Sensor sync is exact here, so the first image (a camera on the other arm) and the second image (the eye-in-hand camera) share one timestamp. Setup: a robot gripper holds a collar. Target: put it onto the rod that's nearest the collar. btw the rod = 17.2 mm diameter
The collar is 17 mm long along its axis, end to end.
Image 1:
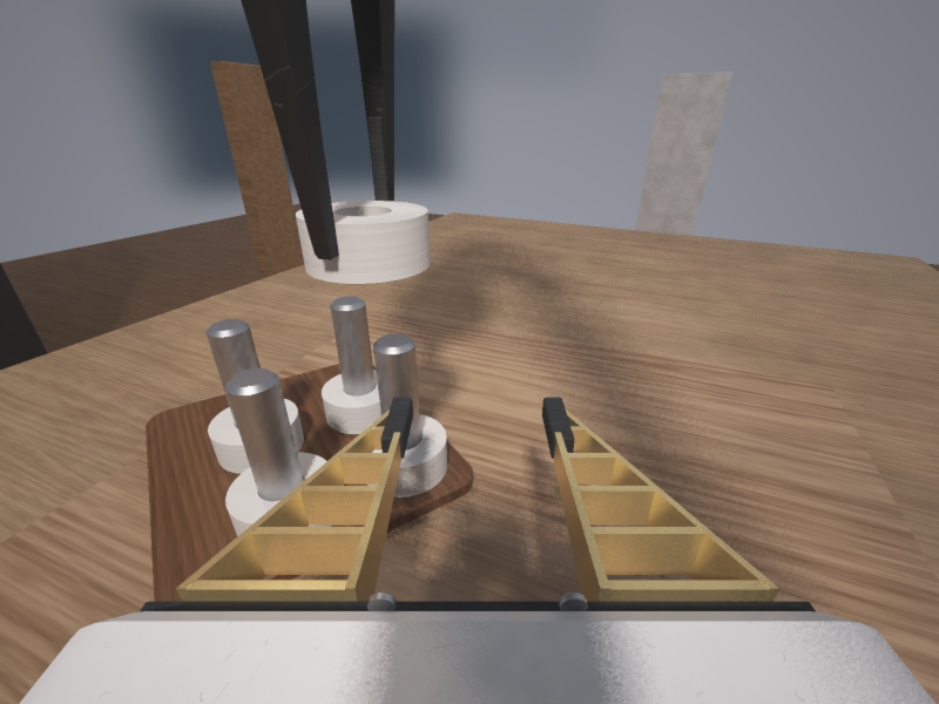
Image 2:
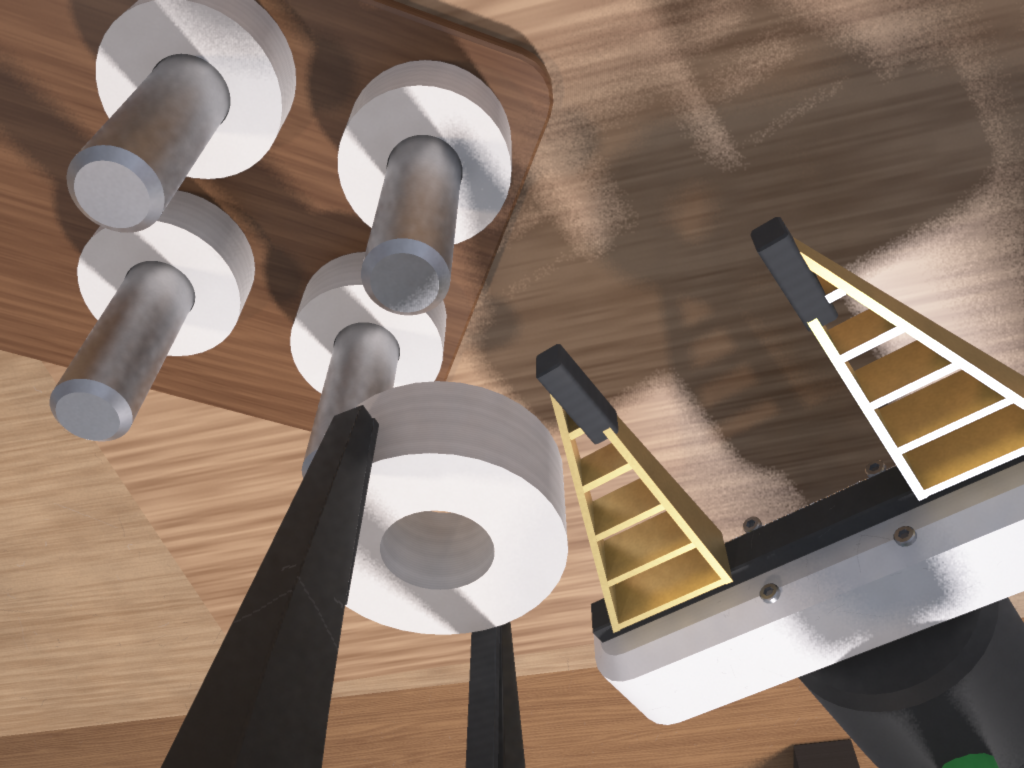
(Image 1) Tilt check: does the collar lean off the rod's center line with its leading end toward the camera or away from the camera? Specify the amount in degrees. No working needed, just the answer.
0 deg
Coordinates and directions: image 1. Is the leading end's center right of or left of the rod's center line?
left
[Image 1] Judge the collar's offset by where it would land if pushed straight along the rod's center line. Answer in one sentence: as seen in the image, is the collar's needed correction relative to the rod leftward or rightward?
Its needed correction is rightward.
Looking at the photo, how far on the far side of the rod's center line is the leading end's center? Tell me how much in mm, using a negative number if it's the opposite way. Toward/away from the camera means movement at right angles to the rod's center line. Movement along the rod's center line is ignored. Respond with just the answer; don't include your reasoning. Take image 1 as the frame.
-17.2
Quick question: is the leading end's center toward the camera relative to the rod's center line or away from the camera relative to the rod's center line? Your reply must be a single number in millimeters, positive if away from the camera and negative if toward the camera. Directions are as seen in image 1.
-17.2
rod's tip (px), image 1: (393, 340)
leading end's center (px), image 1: (369, 265)
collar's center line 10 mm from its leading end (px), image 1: (366, 234)
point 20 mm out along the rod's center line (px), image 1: (389, 294)
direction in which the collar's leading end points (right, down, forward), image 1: [-0.01, 0.87, 0.49]
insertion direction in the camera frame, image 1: [-0.01, 0.87, 0.49]
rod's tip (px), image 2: (404, 283)
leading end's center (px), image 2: (443, 475)
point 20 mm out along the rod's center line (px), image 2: (394, 342)
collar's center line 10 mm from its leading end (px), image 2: (440, 517)
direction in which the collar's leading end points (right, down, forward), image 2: [0.00, -0.60, 0.80]
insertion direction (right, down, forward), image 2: [0.00, -0.60, 0.80]
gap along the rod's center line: 36.7 mm
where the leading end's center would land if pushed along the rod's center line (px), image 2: (454, 351)
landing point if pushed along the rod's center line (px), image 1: (380, 361)
